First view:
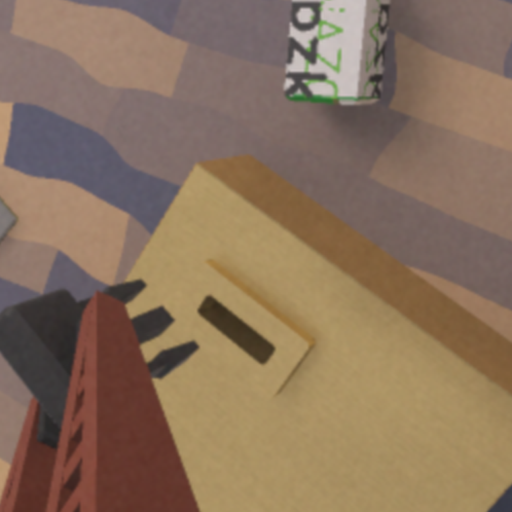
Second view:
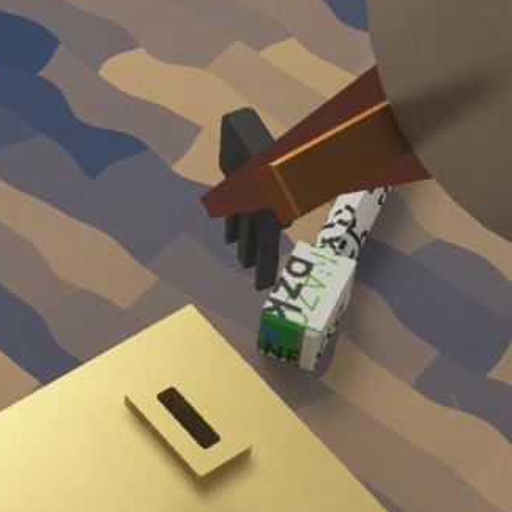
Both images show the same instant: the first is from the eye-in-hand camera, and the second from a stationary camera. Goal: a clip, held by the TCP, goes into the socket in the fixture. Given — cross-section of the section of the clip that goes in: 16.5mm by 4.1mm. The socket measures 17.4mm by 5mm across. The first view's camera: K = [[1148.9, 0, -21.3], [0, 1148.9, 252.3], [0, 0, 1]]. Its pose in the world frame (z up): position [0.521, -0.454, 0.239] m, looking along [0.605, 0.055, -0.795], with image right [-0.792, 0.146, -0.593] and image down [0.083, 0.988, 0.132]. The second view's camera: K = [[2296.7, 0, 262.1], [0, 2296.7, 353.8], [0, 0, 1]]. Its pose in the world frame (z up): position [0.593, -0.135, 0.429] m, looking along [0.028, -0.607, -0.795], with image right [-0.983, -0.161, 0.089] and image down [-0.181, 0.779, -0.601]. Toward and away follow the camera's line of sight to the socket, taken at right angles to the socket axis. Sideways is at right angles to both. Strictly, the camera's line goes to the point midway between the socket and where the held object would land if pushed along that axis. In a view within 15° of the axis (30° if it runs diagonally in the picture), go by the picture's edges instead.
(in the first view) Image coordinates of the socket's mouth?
(235, 329)
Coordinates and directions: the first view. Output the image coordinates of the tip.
(162, 319)
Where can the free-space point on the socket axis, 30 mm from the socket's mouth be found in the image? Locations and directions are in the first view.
(165, 361)
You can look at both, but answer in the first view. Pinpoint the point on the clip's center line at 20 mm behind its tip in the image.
(97, 348)
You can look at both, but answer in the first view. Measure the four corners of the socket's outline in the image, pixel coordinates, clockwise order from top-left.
(208, 292), (277, 347), (263, 367), (195, 312)
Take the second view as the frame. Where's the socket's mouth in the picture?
(188, 417)
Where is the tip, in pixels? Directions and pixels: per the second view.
(249, 261)
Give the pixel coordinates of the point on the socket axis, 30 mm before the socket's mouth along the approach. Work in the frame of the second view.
(197, 332)
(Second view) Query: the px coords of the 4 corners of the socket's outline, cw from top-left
(154, 396), (172, 385), (222, 439), (204, 450)
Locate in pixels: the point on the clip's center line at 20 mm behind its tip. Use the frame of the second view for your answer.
(255, 198)
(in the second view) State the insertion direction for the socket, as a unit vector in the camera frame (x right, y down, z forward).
[-0.09, 0.60, 0.79]
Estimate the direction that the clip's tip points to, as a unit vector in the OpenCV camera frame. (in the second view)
[-0.06, 0.58, 0.81]
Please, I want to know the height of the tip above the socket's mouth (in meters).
0.0435 m
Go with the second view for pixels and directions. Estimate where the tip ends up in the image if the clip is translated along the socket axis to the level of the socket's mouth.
(232, 389)
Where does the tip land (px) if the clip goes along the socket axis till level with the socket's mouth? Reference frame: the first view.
(267, 279)
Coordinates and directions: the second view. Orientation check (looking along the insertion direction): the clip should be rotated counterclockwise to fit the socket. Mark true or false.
True
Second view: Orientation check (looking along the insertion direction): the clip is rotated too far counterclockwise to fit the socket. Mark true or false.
False
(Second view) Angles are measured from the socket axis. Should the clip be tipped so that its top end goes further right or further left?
right
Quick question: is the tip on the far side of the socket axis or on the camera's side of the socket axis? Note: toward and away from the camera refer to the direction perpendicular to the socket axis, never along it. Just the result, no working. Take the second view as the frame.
far side
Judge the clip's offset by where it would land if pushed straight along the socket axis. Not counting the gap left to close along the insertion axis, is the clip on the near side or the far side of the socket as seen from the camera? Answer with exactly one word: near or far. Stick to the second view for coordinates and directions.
far
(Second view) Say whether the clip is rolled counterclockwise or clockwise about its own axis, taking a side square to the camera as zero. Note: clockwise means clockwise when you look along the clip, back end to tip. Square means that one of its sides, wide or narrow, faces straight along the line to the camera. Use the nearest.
counterclockwise
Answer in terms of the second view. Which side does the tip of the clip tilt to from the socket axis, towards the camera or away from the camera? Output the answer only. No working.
away
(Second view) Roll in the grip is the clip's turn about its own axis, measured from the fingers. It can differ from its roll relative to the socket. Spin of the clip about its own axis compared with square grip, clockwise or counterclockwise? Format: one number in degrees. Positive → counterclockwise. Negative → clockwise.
-11
